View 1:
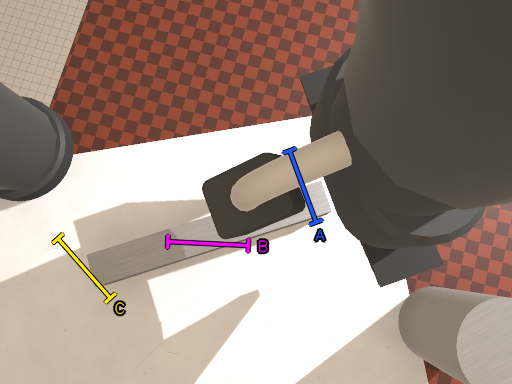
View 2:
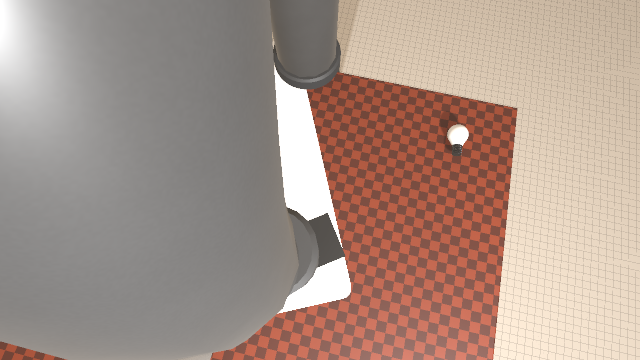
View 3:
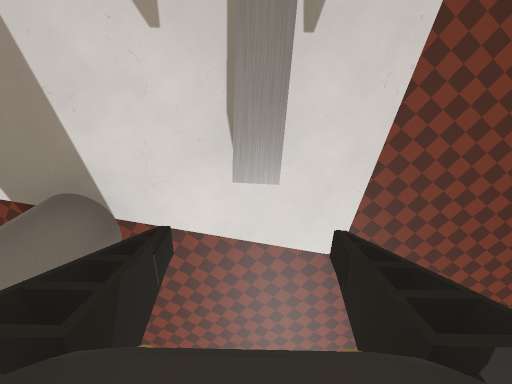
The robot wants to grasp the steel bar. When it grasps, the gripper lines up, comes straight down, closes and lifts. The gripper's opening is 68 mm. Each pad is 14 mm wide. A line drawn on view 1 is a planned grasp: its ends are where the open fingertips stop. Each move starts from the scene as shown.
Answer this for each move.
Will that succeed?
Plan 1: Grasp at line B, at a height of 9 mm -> No.
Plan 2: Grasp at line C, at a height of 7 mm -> No.
